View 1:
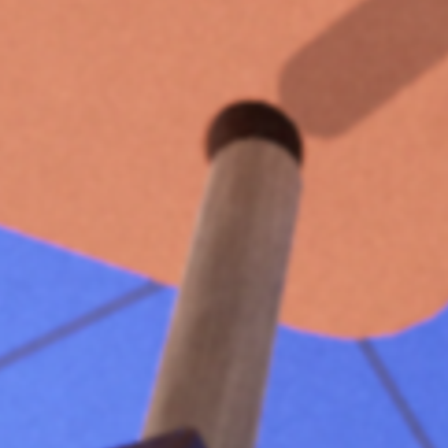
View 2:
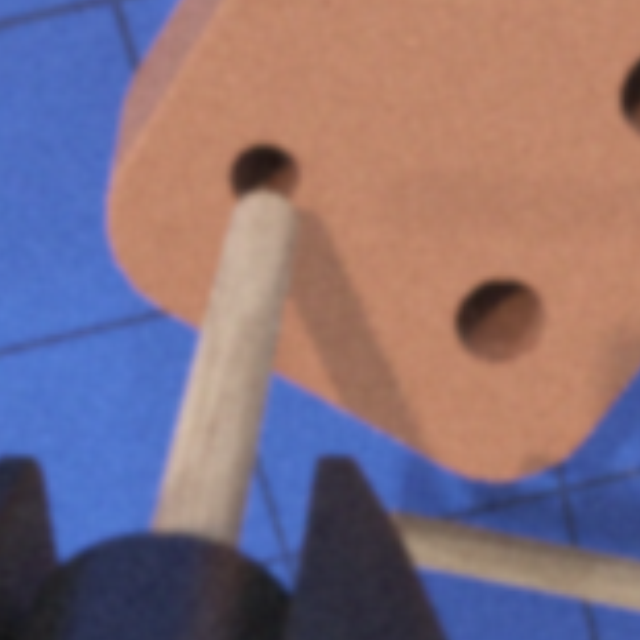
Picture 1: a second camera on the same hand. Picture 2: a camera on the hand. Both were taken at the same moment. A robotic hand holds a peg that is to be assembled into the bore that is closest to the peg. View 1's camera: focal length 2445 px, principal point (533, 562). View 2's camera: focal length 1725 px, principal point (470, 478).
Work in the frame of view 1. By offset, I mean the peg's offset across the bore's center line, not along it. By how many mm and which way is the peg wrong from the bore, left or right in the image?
1.6 mm right

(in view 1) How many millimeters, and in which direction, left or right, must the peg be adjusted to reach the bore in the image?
1.6 mm, left

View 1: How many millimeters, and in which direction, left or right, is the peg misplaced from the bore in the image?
1.6 mm, right

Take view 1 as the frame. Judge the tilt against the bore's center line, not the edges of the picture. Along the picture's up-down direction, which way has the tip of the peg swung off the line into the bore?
Upward

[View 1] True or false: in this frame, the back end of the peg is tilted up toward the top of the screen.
False

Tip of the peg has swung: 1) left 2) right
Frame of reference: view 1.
1

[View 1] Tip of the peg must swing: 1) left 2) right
2

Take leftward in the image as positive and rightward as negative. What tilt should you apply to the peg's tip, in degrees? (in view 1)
-7°
